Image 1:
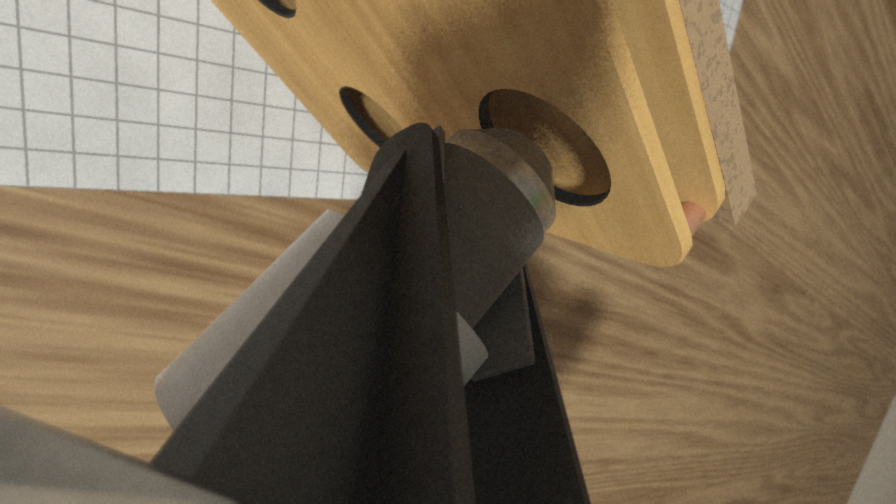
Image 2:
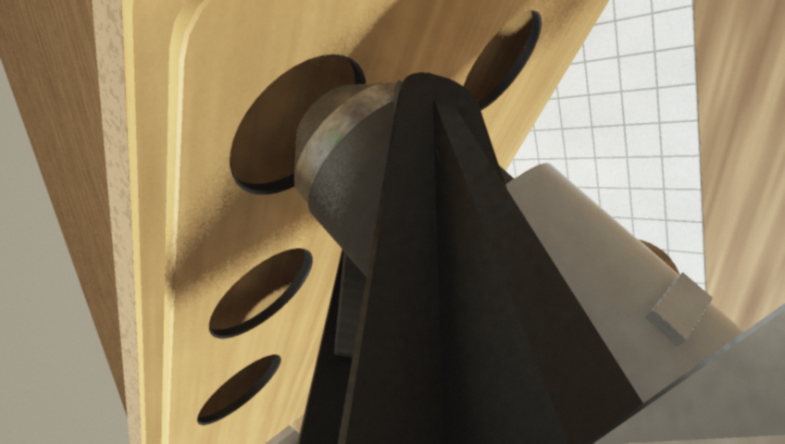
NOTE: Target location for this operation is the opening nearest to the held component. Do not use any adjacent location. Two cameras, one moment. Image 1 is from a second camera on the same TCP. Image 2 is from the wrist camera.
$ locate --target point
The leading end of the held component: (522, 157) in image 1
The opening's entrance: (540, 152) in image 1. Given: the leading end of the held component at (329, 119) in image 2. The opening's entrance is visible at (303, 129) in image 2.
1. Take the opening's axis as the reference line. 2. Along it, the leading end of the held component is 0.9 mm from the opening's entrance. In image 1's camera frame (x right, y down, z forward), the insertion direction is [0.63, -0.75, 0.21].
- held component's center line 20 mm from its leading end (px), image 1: (455, 231)
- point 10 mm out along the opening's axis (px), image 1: (507, 191)
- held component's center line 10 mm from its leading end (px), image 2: (366, 156)
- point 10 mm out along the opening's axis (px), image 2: (341, 165)
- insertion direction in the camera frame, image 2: [-0.68, -0.65, 0.34]
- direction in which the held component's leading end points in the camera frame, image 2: [-0.66, -0.68, 0.30]
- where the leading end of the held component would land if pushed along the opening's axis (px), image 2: (326, 116)
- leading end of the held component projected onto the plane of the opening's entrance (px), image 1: (525, 154)

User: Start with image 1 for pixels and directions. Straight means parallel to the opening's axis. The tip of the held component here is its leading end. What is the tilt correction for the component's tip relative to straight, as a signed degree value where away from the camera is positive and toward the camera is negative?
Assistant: -2°

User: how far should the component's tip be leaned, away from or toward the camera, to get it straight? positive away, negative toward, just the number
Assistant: -2°

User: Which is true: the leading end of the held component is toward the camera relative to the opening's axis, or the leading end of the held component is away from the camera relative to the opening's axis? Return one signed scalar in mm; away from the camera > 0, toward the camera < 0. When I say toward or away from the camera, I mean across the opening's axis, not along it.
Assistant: 4.7

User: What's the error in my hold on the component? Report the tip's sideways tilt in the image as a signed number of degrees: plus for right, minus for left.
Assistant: 2°

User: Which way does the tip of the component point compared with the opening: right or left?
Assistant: Right
